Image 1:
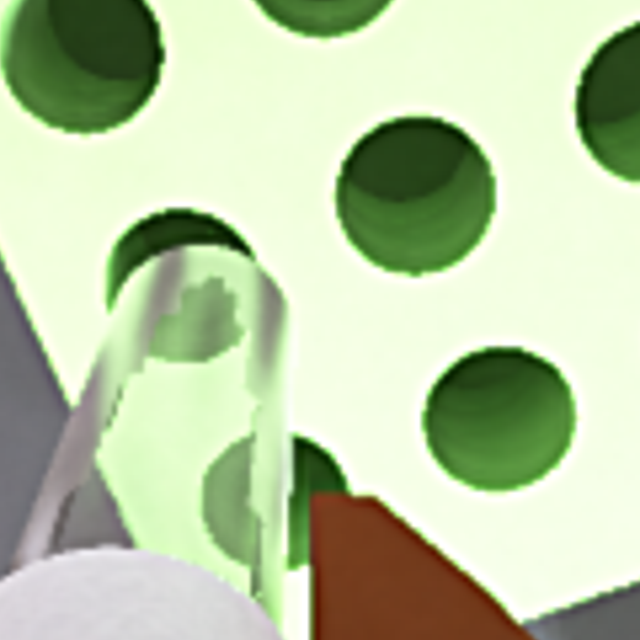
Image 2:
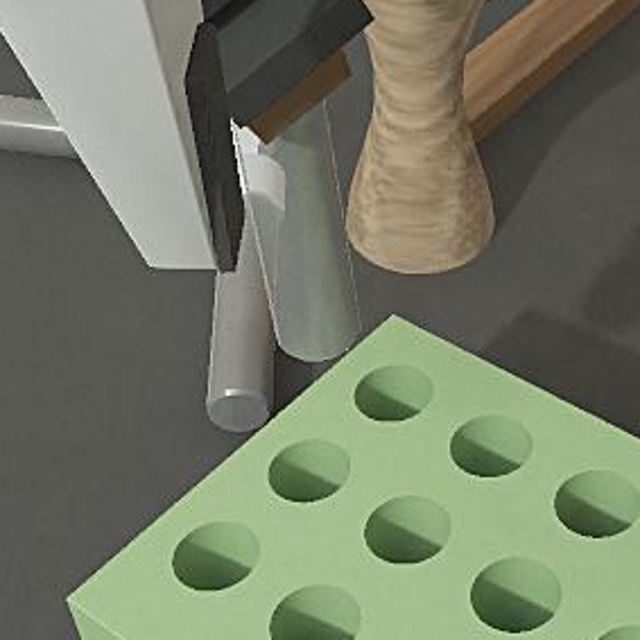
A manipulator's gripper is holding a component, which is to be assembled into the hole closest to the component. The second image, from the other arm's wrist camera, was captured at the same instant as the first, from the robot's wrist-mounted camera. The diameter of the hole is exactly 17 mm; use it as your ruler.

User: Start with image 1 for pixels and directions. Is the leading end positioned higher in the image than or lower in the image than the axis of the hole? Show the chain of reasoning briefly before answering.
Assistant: Leading end at x=203, y=333, hole at x=182, y=287
Gap along the axis ≈ 38.5 mm
Pushed straight in, it lands at x=225, y=232
Its miss has a component of 54.7 px toward the top of the picture
Scale that way ≈ 9.29 px/mm
Offset = 54.7 / 9.29 = 5.9 mm
So: Higher

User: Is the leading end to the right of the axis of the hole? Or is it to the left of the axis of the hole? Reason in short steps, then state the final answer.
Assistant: Leading end at x=203, y=333, hole at x=182, y=287
Gap along the axis ≈ 38.5 mm
Pushed straight in, it lands at x=225, y=232
Its miss has a component of 44.1 px to the right
Scale that way ≈ 9.47 px/mm
Offset = 44.1 / 9.47 = 4.7 mm
So: Right
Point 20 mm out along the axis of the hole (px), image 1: x=168, y=339
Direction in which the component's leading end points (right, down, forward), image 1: [0.00, -0.36, 0.93]
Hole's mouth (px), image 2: x=309, y=470
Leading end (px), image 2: x=319, y=334
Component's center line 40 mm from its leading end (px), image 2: x=288, y=163
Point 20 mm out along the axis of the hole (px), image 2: x=295, y=401
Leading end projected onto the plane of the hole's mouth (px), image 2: x=345, y=472
